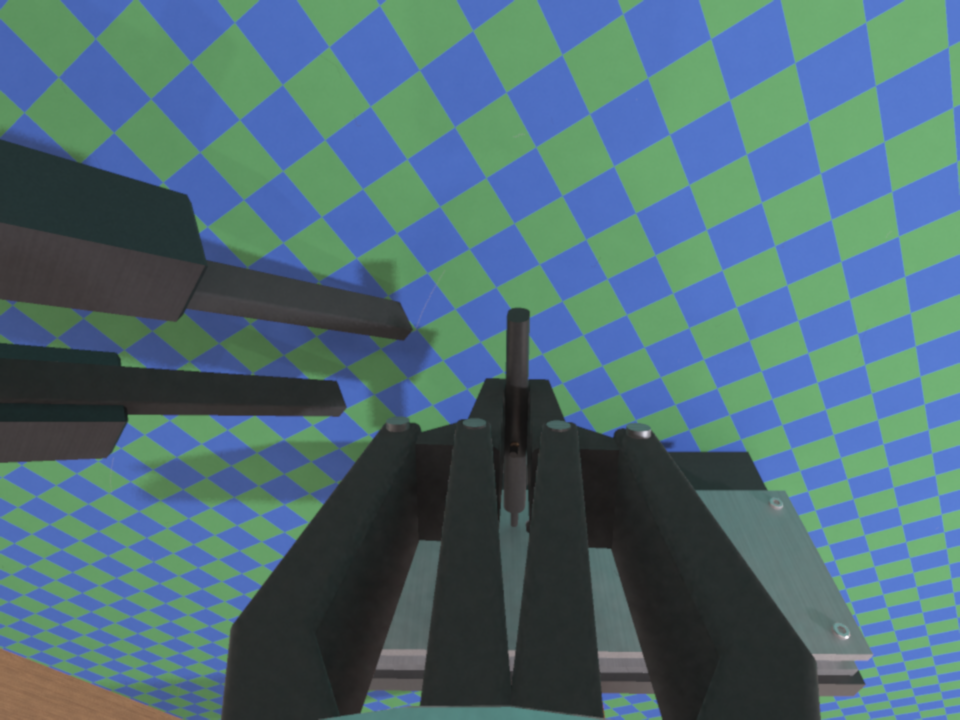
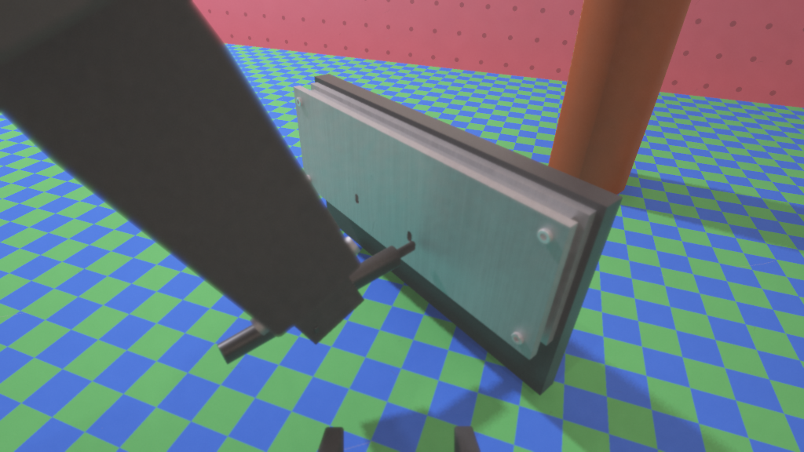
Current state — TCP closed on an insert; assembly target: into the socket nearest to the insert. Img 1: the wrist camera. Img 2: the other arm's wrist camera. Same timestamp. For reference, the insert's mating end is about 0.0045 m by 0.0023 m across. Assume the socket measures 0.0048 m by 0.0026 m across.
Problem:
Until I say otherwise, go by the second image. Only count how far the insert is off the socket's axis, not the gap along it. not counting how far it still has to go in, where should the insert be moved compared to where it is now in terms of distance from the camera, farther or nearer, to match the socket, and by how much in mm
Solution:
farther, 3.2 mm
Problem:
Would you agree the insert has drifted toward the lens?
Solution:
Yes
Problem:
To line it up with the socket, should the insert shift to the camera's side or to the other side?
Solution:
the other side
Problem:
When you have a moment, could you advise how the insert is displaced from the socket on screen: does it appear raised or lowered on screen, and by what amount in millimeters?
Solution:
Lowered, 3.7 mm
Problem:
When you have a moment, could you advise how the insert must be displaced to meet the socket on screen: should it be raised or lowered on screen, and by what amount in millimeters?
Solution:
Raised, 3.7 mm
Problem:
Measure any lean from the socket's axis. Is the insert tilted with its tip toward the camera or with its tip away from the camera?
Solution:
It's tilted 3° with its tip toward the camera.
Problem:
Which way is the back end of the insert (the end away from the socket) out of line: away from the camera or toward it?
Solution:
Away from the camera
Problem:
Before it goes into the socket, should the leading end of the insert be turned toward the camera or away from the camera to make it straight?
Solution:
away
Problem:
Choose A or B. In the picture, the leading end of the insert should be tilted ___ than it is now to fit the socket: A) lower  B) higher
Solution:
A
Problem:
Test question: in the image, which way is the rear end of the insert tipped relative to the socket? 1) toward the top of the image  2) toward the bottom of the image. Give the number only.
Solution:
2
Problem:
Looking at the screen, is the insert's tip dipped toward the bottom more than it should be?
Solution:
No
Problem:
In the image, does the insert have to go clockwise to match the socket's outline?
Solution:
No.
